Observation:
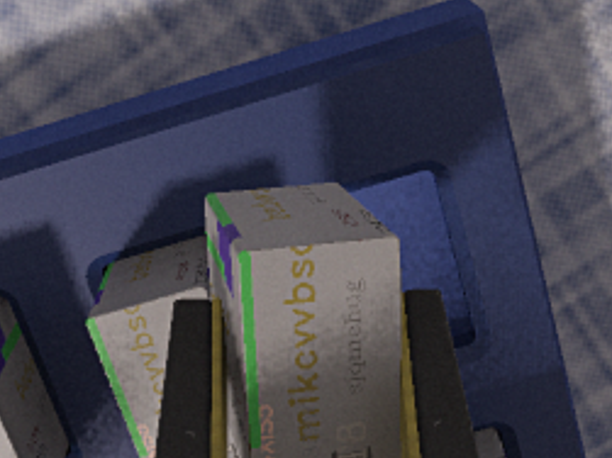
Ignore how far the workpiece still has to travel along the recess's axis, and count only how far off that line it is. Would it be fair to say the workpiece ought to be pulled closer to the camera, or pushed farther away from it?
pushed
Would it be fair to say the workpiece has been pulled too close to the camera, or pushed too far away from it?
pulled
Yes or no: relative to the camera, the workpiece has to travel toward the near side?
No
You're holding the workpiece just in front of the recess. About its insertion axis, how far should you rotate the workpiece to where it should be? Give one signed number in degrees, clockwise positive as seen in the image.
-15°
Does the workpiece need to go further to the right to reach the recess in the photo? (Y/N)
Y
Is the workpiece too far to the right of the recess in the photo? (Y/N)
N
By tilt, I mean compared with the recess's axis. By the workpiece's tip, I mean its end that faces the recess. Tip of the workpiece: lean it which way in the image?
Right
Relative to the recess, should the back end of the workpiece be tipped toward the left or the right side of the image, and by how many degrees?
Toward the left side, 11 degrees
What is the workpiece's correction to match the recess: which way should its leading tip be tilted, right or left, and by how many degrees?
Right, 11 degrees
